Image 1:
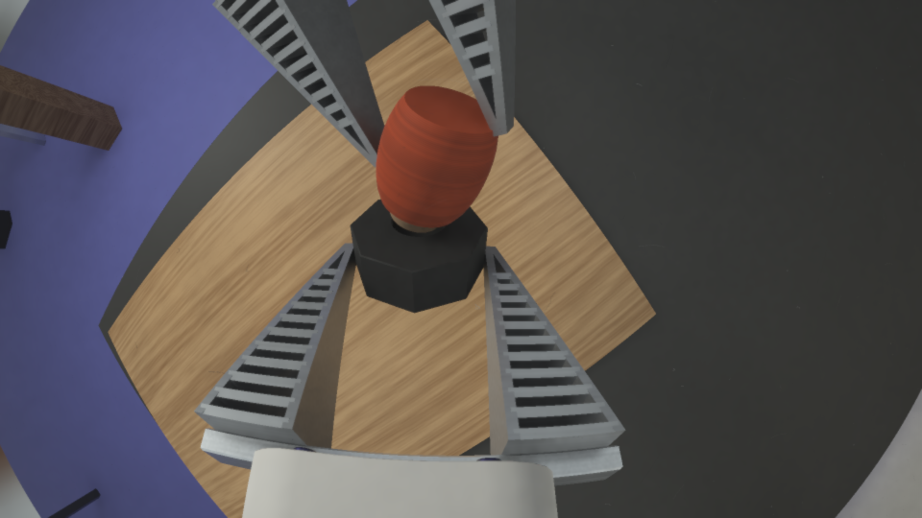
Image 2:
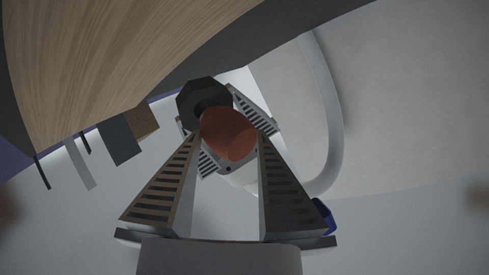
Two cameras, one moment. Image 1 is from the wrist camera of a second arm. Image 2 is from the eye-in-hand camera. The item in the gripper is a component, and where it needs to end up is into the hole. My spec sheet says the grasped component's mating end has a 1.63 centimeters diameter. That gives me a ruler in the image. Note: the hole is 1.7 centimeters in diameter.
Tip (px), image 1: (415, 214)
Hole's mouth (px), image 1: (419, 220)
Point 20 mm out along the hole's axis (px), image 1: (418, 161)
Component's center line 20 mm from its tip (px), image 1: (433, 159)
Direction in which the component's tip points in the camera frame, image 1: [-0.33, 0.65, 0.69]
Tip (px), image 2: (209, 116)
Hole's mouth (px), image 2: (205, 109)
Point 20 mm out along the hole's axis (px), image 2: (214, 126)
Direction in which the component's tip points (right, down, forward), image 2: [-0.67, -0.53, 0.52]
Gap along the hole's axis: 5 mm
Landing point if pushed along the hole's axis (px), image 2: (207, 113)
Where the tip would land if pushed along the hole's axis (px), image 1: (415, 226)
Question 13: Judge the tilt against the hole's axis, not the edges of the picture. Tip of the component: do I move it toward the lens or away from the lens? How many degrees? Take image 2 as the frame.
Away from the lens, 5°
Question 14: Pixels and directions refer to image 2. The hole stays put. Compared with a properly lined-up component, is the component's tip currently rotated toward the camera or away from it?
The tip is rotated 5° toward the camera.
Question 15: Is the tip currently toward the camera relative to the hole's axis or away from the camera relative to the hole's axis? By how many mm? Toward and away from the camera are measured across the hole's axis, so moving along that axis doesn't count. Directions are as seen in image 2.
Away, 4 mm
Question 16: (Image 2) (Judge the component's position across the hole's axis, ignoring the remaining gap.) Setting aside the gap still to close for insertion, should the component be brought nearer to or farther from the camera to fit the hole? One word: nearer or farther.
nearer
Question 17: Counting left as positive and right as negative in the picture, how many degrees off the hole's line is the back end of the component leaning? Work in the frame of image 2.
-17°
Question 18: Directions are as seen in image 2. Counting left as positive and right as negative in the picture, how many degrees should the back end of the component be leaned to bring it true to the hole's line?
17°
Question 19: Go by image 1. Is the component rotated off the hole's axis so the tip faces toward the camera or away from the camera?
Away
